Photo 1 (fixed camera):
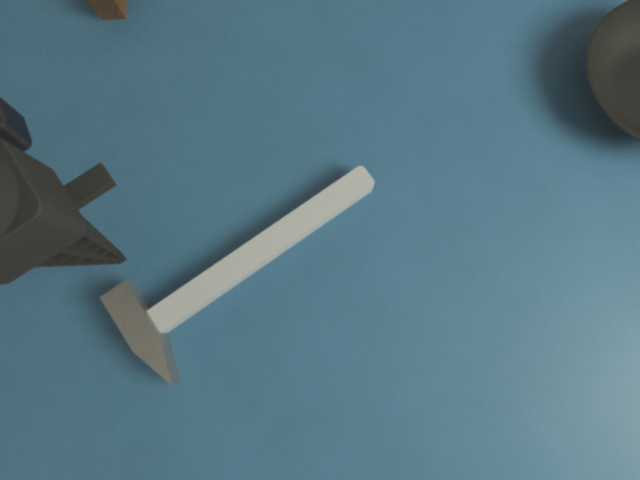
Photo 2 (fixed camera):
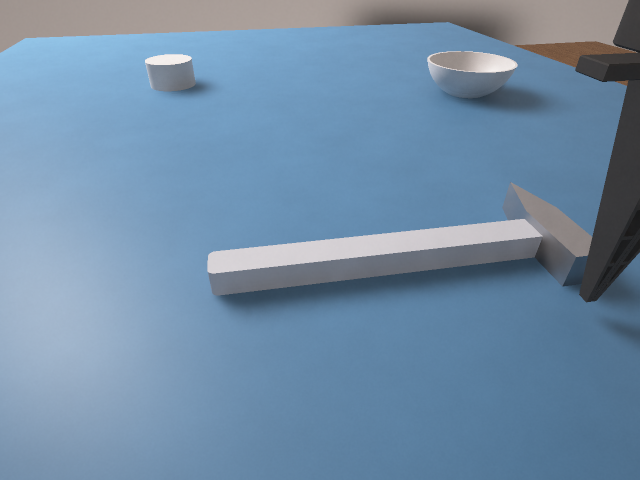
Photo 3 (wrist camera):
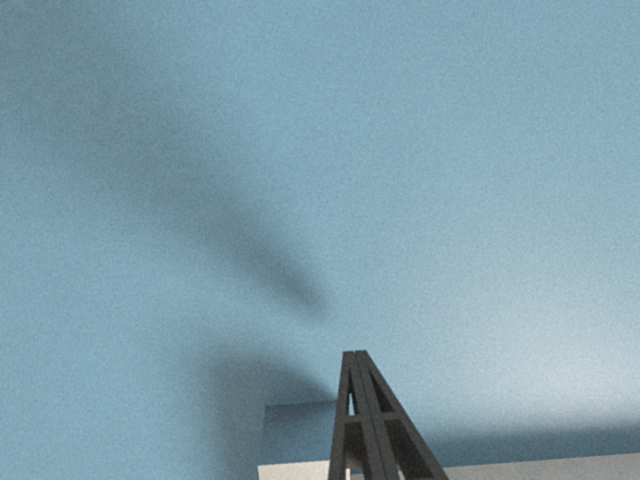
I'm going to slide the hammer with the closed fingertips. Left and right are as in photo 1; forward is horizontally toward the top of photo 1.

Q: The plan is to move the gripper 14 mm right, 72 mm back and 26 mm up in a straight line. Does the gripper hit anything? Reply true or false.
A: true
